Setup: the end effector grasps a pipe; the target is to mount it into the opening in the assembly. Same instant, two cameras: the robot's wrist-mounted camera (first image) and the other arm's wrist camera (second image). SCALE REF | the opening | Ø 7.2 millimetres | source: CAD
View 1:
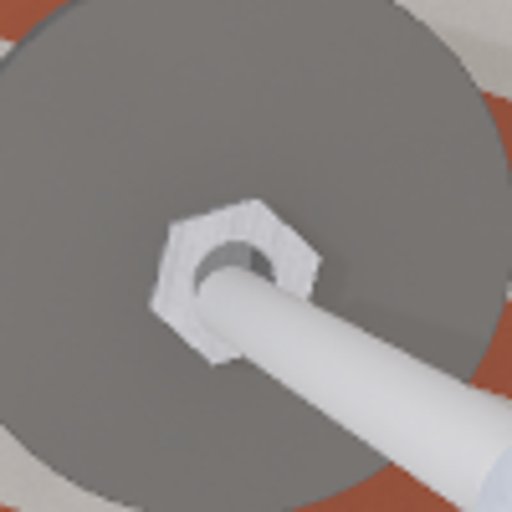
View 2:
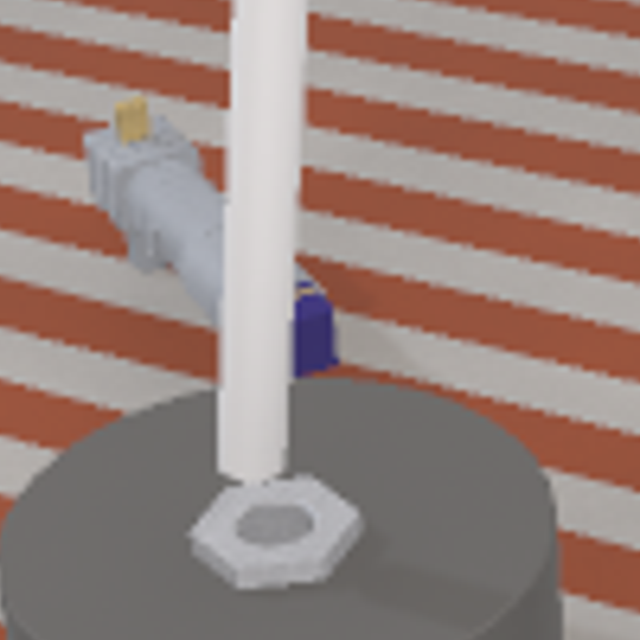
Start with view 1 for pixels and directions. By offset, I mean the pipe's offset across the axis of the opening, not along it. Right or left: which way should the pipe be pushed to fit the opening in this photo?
It should be pushed to the right.

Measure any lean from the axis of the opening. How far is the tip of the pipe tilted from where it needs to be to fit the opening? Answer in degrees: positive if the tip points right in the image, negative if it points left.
-8°
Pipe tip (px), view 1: [230, 302]
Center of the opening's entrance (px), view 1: [235, 282]
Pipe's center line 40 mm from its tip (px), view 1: [416, 416]
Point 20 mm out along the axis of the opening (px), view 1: [274, 326]
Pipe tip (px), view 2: [251, 462]
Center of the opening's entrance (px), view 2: [274, 521]
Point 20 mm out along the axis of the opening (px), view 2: [253, 334]
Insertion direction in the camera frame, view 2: [0.08, 0.83, 0.55]
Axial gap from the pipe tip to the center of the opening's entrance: 6.8 mm
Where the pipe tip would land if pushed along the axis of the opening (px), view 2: [258, 524]
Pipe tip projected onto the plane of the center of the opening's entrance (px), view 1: [219, 288]
